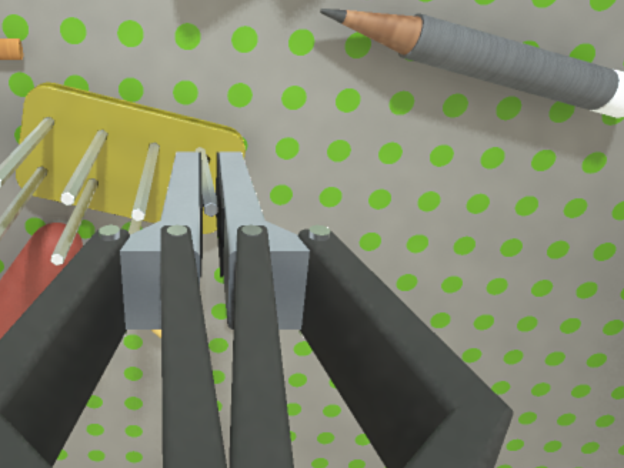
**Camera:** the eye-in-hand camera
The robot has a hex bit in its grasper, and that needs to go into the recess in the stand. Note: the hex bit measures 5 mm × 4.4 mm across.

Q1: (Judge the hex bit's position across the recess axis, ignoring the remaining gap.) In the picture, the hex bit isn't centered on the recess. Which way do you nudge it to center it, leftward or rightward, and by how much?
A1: Rightward, 2 mm
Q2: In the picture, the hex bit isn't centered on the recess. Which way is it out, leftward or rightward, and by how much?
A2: Leftward, 2 mm
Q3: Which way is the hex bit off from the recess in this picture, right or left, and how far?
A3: Left, 2 mm
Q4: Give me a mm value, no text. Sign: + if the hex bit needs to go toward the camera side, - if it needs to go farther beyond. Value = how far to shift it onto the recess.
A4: -7
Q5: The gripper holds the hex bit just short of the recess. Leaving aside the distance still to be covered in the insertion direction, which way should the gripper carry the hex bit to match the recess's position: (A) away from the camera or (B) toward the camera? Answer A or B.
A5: A
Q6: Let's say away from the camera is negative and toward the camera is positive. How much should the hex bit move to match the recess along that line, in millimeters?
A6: -7 mm
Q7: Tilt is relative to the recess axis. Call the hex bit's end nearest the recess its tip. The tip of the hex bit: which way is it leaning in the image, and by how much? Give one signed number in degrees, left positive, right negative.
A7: 3°
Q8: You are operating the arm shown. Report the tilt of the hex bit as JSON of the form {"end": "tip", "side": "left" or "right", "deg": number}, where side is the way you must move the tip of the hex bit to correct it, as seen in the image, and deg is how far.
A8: {"end": "tip", "side": "right", "deg": 3}
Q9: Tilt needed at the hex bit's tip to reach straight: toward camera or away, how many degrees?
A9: Toward, 7°
